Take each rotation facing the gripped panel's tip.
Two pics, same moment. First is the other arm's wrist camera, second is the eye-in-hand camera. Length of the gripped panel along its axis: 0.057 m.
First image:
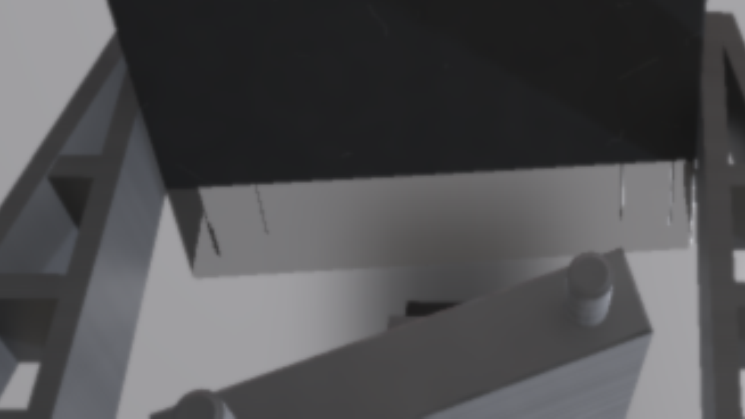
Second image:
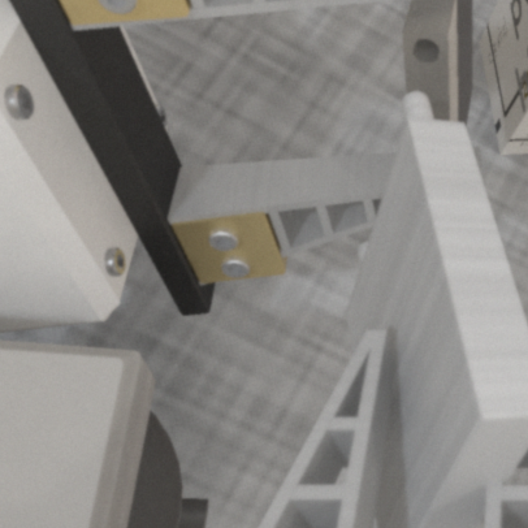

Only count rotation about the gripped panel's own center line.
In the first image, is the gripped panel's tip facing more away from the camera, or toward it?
Toward

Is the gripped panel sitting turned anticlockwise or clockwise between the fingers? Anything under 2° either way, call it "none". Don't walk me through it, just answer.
Anticlockwise
